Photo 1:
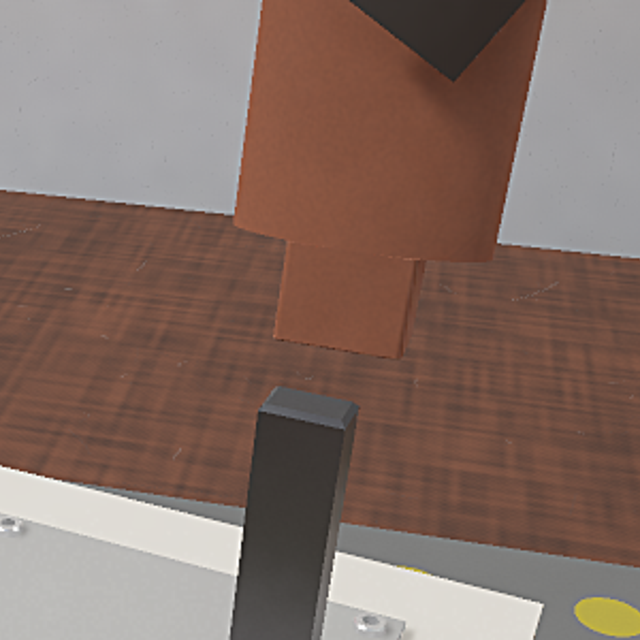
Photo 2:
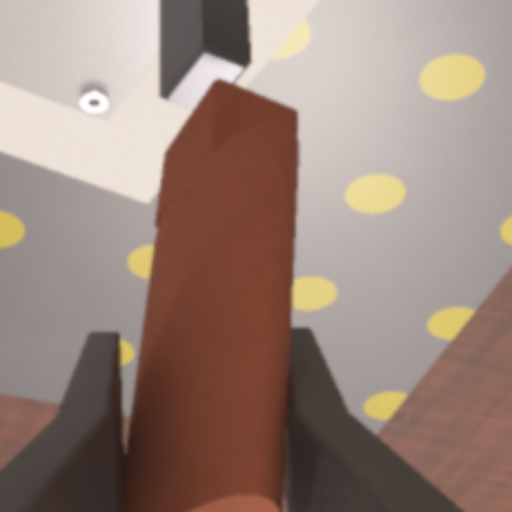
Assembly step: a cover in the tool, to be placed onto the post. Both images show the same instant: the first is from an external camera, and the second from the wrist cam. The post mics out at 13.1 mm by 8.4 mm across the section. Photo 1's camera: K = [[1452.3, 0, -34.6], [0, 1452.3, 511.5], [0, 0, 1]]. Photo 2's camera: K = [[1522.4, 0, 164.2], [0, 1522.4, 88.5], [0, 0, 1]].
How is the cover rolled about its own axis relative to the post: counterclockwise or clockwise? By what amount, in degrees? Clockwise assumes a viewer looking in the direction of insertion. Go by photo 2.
4 degrees counterclockwise
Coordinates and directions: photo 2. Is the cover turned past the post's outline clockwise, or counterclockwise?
counterclockwise
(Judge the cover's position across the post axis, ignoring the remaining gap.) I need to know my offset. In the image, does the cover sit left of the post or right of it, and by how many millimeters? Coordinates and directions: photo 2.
Right of it, 3.4 mm
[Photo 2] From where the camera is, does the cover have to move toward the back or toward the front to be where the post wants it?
back
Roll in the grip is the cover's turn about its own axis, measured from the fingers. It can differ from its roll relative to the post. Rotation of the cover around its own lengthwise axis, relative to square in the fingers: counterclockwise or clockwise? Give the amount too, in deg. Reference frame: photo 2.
27 degrees clockwise
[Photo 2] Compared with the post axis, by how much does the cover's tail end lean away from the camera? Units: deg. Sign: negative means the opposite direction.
-3
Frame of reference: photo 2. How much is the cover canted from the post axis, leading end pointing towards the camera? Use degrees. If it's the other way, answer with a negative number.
-3
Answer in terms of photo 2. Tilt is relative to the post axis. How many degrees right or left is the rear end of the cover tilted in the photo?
6° left.
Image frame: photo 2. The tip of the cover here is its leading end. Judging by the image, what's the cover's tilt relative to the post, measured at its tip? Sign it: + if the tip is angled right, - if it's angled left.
6°
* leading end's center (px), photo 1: [343, 337]
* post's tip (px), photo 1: [309, 402]
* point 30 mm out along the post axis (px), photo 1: [337, 207]
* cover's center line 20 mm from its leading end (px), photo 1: [366, 197]
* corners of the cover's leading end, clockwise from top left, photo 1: [289, 315], [412, 335], [400, 361], [271, 339]
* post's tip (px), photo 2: [205, 84]
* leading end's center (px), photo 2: [230, 132]
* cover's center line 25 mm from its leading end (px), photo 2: [217, 267]
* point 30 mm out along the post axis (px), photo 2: [210, 243]
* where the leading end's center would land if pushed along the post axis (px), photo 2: [227, 72]
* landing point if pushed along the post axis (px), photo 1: [331, 412]
